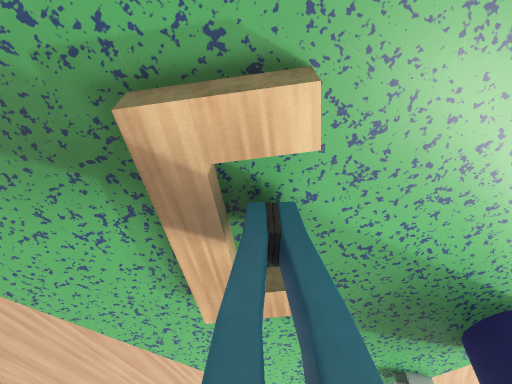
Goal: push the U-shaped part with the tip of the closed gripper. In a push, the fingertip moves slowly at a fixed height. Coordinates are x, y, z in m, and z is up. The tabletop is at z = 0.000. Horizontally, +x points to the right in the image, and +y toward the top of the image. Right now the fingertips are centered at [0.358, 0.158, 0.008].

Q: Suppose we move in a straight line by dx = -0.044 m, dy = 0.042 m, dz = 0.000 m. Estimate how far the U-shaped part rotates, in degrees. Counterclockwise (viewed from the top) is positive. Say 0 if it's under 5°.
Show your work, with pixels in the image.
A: The push goes from [270, 220] to [151, 135].
In the image, it goes mostly left.
The center of mass is at [228, 229].
The push's line passes above the center of mass.
Pushing left, above the center of mass, turns it counterclockwise.
Answer: 19
